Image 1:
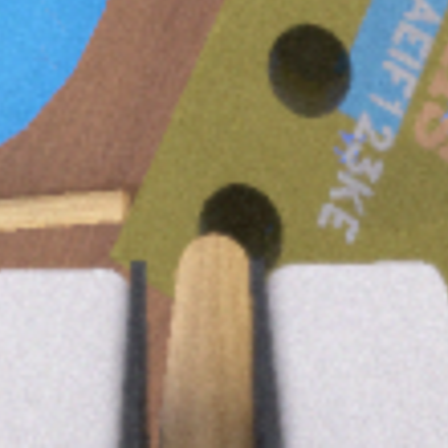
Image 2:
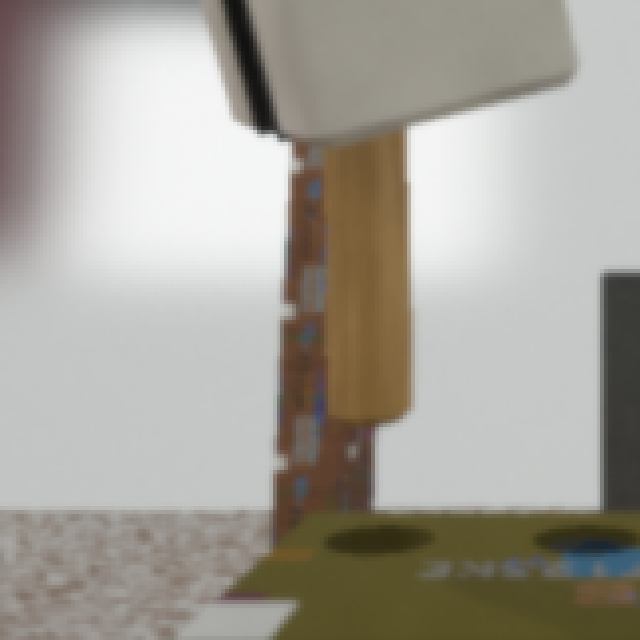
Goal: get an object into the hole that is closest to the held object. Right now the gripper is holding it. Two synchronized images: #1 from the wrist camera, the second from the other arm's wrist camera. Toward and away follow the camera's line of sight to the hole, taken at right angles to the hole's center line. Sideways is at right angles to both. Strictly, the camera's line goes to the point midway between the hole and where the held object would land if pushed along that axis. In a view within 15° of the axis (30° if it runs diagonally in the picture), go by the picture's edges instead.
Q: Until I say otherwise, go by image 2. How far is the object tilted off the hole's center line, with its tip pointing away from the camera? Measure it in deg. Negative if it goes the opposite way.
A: 7

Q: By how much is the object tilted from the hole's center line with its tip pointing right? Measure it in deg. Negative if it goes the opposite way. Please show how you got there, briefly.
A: Tip at (370, 417)
10 mm back along its center line: (368, 271)
If it were straight, that would be at (375, 269)
The difference has a component of 6.4 px left
At about 14.76 px/mm, that's 6.4 / 14.76 = 0.4 mm
Its rear end leans asin(0.4 / 10) = 2° that way, so its tip points right
So: 2

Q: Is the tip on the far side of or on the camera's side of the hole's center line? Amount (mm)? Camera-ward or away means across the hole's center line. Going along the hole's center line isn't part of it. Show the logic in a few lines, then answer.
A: Image 2: tip at (370, 417), hole at (379, 539)
Image 1: tip at (214, 273), hole at (240, 233)
Let g be the gap along the axis, d the offset away from image 2's camera, and s the offset to the right in image 2
s ≈ -0.8 mm
In image 2 it looks 7.7 mm out along the axis: 0.97 g + 0.24 d = 7.7
In image 1 it looks -0.9 mm across the axis (right is positive): -1.0 d - 0.1 s = -0.9
Solving: g = 7.7 mm, d = 1.0 mm
So: 1.0 mm to the far side
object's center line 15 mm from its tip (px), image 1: (210, 380)
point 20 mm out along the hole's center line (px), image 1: (207, 333)
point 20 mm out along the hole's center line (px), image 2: (387, 236)
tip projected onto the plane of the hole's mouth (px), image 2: (367, 536)
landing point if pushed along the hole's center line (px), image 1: (226, 239)
